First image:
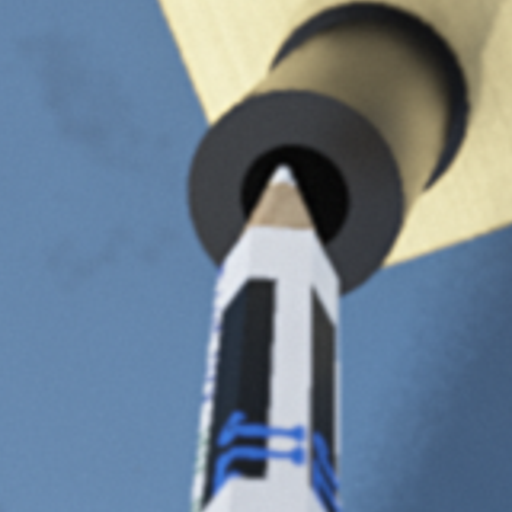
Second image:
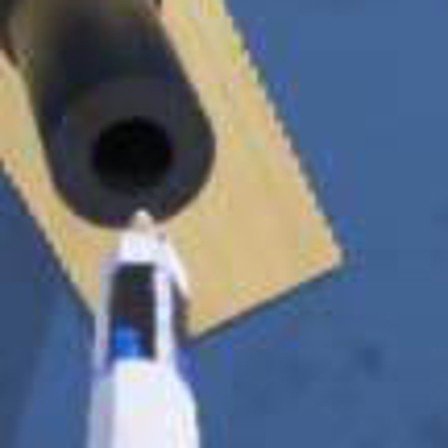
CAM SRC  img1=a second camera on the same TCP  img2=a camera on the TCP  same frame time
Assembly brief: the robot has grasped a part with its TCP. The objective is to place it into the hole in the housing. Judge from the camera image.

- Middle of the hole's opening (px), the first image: (294, 199)
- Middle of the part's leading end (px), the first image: (283, 172)
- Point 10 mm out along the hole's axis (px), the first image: (274, 225)
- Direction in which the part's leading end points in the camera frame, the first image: [-0.01, -0.52, 0.86]
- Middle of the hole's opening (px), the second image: (132, 156)
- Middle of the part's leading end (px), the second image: (142, 214)
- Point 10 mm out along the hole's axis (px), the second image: (147, 195)
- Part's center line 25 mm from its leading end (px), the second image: (142, 288)
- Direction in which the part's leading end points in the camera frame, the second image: [0.00, -0.43, 0.90]
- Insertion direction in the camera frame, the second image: [-0.18, -0.58, 0.79]
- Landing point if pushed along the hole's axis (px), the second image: (132, 186)
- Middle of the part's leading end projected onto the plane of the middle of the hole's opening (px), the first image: (297, 155)

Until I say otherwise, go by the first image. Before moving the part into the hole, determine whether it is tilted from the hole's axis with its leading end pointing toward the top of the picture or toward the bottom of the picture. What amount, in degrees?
12° up

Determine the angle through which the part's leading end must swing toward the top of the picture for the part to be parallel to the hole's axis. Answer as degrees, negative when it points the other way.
-12

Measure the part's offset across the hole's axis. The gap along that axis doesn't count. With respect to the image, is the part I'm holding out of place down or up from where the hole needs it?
up

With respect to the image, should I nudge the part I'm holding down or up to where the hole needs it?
down

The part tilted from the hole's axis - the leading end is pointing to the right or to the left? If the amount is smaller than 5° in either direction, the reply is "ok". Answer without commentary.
Left

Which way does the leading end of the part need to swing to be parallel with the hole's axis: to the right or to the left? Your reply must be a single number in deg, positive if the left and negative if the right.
-9

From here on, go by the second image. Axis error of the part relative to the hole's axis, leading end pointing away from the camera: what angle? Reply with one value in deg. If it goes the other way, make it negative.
14

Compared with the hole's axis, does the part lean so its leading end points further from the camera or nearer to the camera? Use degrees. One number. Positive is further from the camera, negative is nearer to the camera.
14
